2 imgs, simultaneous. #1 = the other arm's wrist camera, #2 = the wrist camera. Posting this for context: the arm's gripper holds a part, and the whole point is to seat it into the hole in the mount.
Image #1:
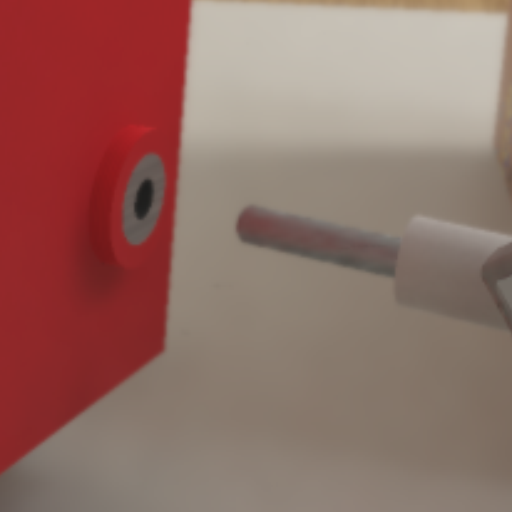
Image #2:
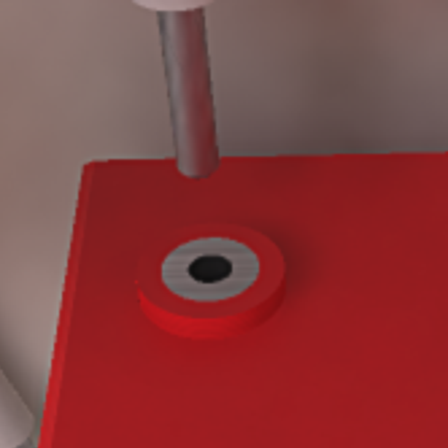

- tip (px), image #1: (241, 222)
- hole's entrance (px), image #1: (143, 199)
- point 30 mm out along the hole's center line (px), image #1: (413, 261)
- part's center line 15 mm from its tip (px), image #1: (379, 254)
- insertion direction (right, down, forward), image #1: [-0.89, -0.14, 0.44]
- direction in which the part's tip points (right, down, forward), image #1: [-0.89, -0.14, 0.44]
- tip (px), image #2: (199, 169)
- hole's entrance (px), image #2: (210, 269)
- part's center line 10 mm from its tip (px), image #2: (187, 71)
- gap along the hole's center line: 11 mm
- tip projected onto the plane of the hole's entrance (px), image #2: (210, 268)
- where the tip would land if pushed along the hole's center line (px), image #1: (143, 199)

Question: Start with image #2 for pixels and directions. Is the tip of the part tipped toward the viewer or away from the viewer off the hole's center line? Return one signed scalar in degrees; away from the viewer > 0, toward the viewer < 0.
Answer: 0

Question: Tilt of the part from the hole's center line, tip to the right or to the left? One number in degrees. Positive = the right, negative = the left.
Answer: 0
